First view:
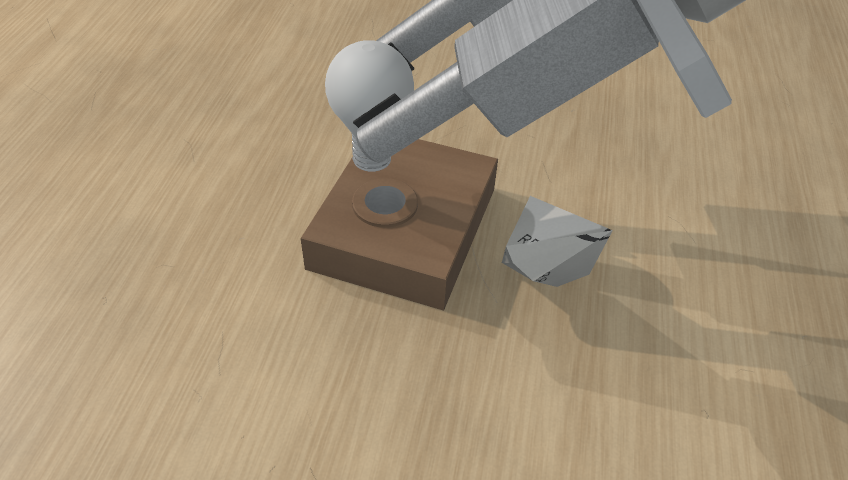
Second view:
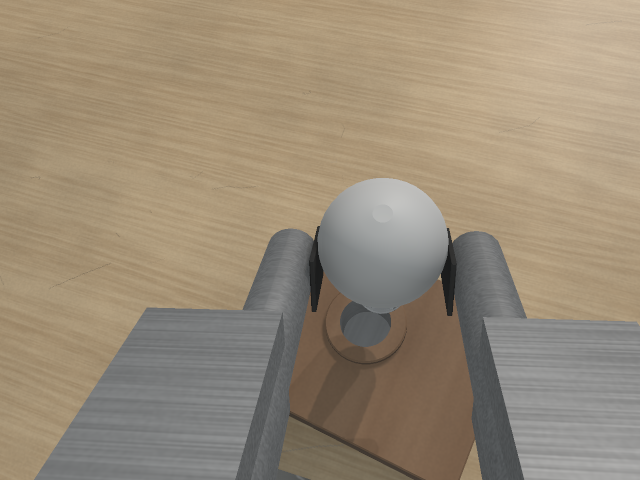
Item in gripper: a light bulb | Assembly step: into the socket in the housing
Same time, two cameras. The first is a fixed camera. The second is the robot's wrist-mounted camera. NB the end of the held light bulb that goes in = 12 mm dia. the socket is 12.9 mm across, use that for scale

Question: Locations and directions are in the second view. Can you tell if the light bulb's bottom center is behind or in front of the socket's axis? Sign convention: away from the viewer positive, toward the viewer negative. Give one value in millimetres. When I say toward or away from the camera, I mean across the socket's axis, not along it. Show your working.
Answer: The second view: bottom at (381, 290), socket at (365, 321)
The first view: bottom at (372, 160), socket at (385, 199)
Let g be the gap along the axis, d the offset away from the second view's camera, and s the offset to the right in the second view
s ≈ 4.6 mm
In the second view it looks 6.6 mm out along the axis: 0.29 g + 0.96 d - 0.05 s = 6.6
In the first view it looks 12.2 mm out along the axis: 0.72 g - 0.1 d + 0.69 s = 12.2
Solving: g = 13.0 mm, d = 3.2 mm
Answer: 3.2
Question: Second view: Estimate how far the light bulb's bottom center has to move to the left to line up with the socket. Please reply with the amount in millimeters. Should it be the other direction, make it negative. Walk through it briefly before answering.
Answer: Bottom at (381, 290), socket at (365, 321)
Gap along the axis ≈ 13.1 mm
Pushed straight in, it lands at (382, 308)
Its miss has a component of 18.3 px to the right
Scale that way ≈ 3.96 px/mm
Offset = 18.3 / 3.96 = 4.6 mm
Answer: 4.6
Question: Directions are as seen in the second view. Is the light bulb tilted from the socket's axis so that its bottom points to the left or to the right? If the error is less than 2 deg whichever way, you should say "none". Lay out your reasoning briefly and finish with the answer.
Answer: Bottom at (381, 290)
30 mm back along its center line: (382, 235)
If it were straight, that would be at (378, 236)
The difference has a component of 4.0 px to the right
At about 5.38 px/mm, that's 4.0 / 5.38 = 0.7 mm
Its rear end leans asin(0.7 / 30) = 1° that way, so its bottom points to the left
Answer: none
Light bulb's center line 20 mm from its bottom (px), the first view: (370, 106)
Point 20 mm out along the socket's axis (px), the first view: (384, 151)
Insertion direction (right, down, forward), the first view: [-0.03, 0.68, 0.74]
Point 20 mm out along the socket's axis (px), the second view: (361, 295)
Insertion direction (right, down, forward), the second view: [0.11, 0.41, 0.90]
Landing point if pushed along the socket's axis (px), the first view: (373, 190)
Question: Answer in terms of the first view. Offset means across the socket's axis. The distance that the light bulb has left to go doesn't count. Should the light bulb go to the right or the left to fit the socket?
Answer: It should go to the right.
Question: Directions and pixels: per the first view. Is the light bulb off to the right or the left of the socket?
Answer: It's off to the left.
